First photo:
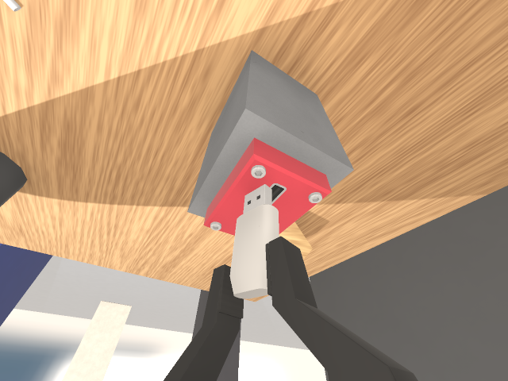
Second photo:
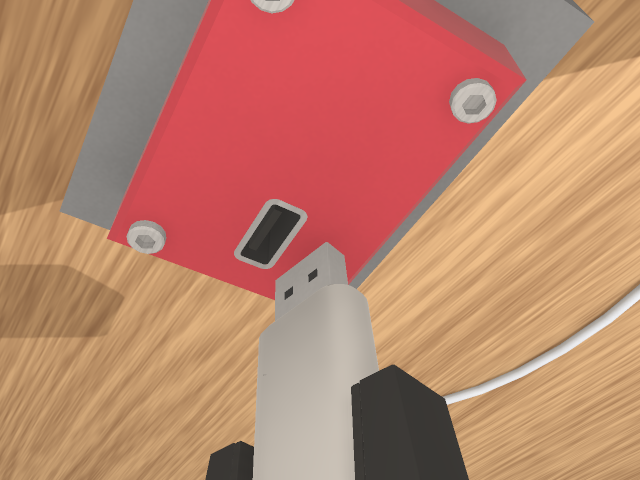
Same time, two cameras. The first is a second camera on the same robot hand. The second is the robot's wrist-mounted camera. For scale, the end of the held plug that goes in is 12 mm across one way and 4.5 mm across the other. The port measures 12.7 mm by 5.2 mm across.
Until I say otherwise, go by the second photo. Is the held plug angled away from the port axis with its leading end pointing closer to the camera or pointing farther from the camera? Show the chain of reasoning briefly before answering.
If it were straight, the held plug would be seen about 44° from end-on
It's seen about 41° from end-on
Its tail end leans 44 - 41 = 3° closer to the camera, so its leading end points farther from the camera
So: farther

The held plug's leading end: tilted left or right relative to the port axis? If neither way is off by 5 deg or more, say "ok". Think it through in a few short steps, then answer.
Leading end at (309, 267)
30 mm back along its center line: (317, 426)
If it were straight, that would be at (310, 433)
The difference has a component of 6.7 px right
At about 7.91 px/mm, that's 6.7 / 7.91 = 0.8 mm
Its tail end leans asin(0.8 / 30) = 2° that way, so its leading end points left
So: ok

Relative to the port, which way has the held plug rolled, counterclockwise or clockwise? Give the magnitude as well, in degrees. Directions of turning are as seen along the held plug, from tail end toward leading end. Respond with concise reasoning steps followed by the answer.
Across its leading end, its midline runs from (284, 286) to (335, 247)
Matched to the port, that would run from (292, 291) to (327, 243)
So it's rolled about 17° clockwise
So: 17 deg clockwise

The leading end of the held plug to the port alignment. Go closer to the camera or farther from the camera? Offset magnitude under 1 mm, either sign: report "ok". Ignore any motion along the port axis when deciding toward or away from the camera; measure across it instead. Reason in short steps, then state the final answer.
The second photo: leading end at (309, 267), port at (269, 235)
The first photo: leading end at (258, 192), port at (271, 195)
Let g be the gap along the axis, d the offset away from the second photo's camera, and s the offset to the right in the second photo
s ≈ 6.7 mm
In the second photo it looks 4.9 mm out along the axis: 0.66 g + 0.75 d - 0.04 s = 4.9
In the first photo it looks -1.6 mm out along the axis: 0.73 g - 0.67 d - 0.11 s = -1.6
Solving: g = 2.8 mm, d = 4.4 mm
So: closer

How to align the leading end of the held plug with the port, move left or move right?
left
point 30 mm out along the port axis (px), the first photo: (275, 255)
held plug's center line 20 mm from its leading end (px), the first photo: (256, 232)
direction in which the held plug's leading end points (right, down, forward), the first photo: [0.05, -0.75, 0.66]
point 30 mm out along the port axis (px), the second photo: (258, 393)
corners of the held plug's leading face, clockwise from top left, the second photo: (274, 280), (326, 240), (345, 255), (293, 293)
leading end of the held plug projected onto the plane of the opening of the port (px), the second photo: (309, 256)
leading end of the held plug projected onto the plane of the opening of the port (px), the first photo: (258, 187)
